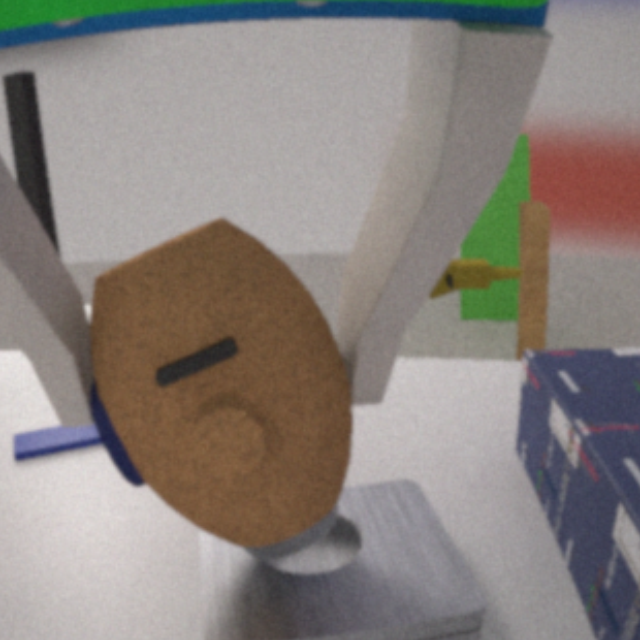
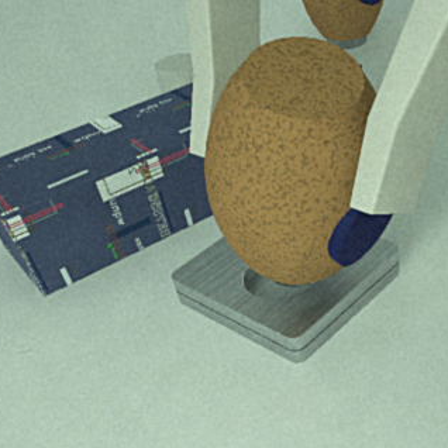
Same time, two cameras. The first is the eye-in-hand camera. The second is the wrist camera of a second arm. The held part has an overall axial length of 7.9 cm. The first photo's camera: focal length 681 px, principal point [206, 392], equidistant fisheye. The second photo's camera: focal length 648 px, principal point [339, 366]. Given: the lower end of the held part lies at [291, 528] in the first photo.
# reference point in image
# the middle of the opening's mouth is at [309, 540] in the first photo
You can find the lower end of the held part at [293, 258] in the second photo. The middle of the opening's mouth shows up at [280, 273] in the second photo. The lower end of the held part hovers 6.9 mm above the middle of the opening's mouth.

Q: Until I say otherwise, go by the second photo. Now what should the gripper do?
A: Tilt the held part's top 8° to the left and 18° further from the camera, pivoting on its lower end. Shift the held part 5.8 mm to the left and 1.7 mm further from the camera. Then guide it straight in.
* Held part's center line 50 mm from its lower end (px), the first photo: [211, 358]
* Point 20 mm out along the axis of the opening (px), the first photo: [306, 476]
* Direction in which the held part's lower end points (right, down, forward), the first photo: [0.42, 0.87, 0.26]
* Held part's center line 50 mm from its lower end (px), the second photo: [299, 158]
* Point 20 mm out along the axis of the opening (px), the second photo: [271, 229]
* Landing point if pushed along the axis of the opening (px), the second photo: [295, 273]
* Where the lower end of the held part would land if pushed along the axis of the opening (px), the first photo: [292, 549]

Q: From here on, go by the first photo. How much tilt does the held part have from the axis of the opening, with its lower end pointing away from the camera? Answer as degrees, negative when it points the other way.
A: -4

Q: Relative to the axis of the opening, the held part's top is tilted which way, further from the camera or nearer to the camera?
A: Further
